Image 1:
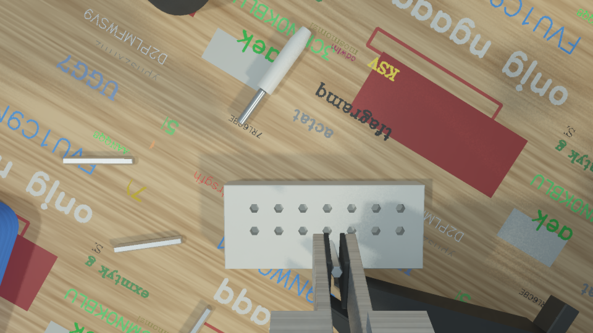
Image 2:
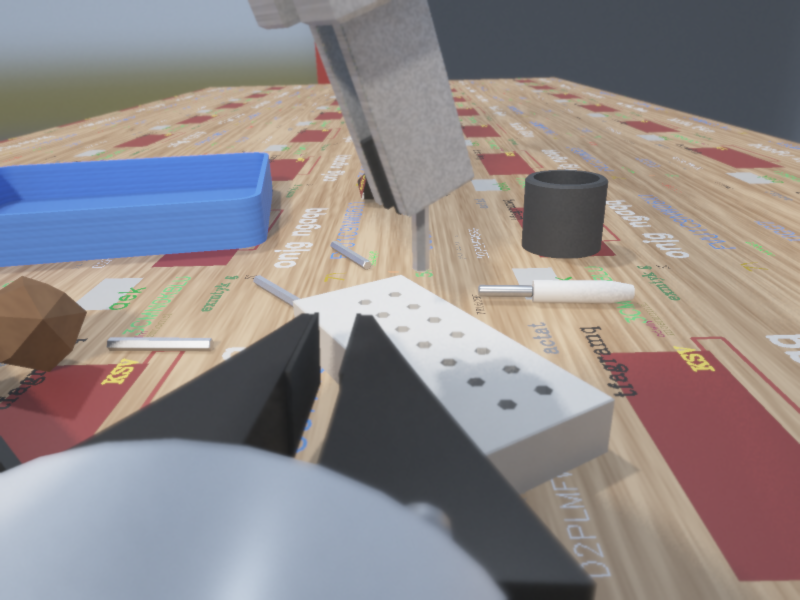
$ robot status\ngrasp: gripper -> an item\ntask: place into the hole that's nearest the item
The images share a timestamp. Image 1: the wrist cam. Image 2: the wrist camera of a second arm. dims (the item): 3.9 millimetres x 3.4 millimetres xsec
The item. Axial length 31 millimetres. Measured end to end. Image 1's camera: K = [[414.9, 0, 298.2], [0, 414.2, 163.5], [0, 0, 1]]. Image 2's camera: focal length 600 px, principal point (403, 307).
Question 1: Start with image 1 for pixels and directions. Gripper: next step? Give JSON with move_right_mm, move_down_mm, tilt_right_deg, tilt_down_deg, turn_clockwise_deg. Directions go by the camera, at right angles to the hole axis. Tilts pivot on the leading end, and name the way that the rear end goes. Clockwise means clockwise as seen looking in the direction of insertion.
{"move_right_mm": 0.5, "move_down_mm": -0.2, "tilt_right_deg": 0, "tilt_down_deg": 0, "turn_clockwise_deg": 0}
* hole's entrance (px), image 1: (327, 230)
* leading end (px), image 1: (329, 244)
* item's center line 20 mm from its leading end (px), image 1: (333, 261)
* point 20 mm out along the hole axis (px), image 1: (330, 244)
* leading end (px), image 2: (421, 269)
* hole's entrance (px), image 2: (424, 344)
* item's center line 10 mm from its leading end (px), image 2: (420, 227)
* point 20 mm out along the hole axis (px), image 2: (423, 267)
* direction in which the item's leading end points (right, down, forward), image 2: [0.03, 0.91, 0.41]
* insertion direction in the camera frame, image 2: [0.03, 0.91, 0.41]
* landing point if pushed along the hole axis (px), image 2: (422, 344)
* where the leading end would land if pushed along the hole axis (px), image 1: (326, 231)
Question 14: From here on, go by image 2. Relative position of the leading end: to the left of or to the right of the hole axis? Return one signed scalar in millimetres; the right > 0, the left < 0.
-0.5
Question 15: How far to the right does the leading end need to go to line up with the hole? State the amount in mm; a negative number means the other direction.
0.5
